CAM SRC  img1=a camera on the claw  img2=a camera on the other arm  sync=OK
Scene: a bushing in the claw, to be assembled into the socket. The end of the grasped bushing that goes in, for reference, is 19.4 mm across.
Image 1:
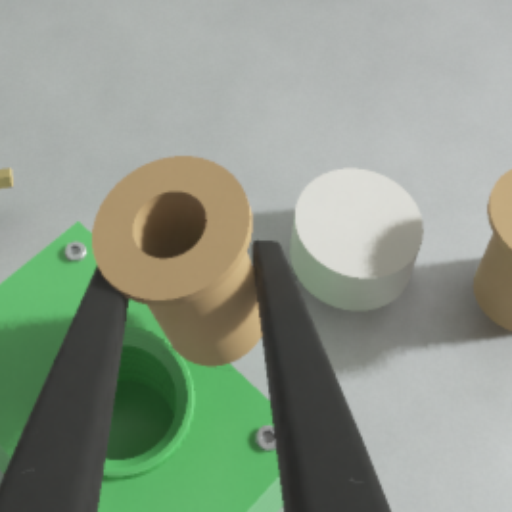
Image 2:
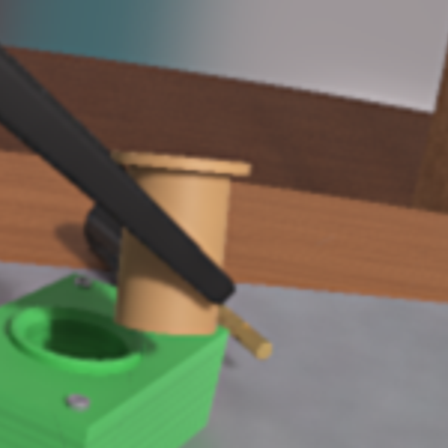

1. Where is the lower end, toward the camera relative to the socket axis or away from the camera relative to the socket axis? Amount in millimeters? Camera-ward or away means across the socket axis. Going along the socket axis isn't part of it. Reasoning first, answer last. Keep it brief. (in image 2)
Image 2: lower end at (164, 325), socket at (78, 332)
Image 1: lower end at (215, 314), socket at (118, 395)
Let g be the gap along the axis, d the offset away from image 2's camera, and s the offset to the right in image 2
s ≈ 16.4 mm
In image 2 it looks 4.3 mm out along the axis: 0.92 g + 0.39 d - 0.01 s = 4.3
In image 1 it looks 19.4 mm across the axis (right is positive): -0.86 d + 0.51 s = 19.4
Solving: g = 10.3 mm, d = -12.8 mm
Final answer: toward, 12.8 mm
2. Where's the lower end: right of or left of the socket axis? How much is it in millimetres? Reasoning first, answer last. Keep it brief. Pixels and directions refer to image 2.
Lower end at (164, 325), socket at (78, 332)
Gap along the axis ≈ 10.4 mm
Pushed straight in, it lands at (154, 374)
Its miss has a component of 83.0 px right
Scale that way ≈ 5.05 px/mm
Offset = 83.0 / 5.05 = 16.4 mm
Final answer: right, 16.4 mm
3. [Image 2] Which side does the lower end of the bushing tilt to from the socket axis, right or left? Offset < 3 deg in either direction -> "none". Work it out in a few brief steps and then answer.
Lower end at (164, 325)
30 mm back along its center line: (179, 165)
If it were straight, that would be at (195, 173)
The difference has a component of 15.2 px left
At about 5.44 px/mm, that's 15.2 / 5.44 = 2.8 mm
Its rear end leans asin(2.8 / 30) = 5° that way, so its lower end points right
Final answer: right
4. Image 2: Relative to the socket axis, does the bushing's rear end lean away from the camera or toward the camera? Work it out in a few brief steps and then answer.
If it were straight, the bushing would be seen about 68° from end-on
It's seen about 82° from end-on
Its rear end leans 82 - 68 = 14° away from the camera, so its lower end points toward the camera
Final answer: away
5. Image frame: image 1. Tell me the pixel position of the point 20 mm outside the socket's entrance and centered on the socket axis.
(112, 346)
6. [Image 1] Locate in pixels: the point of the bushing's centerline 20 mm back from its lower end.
(187, 260)
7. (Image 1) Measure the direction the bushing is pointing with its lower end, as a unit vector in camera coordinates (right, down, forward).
[0.28, 0.66, 0.70]
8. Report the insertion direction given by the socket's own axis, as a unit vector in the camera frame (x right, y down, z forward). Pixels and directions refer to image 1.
[0.02, 0.69, 0.73]
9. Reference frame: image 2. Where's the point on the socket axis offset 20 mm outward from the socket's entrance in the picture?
(94, 240)
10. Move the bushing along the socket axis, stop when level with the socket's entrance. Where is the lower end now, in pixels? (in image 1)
(214, 340)
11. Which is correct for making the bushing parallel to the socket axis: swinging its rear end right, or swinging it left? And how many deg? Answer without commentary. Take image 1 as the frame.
right, 15 deg
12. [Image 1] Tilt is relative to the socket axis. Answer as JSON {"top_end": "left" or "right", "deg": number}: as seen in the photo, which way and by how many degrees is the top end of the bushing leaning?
{"top_end": "left", "deg": 15}
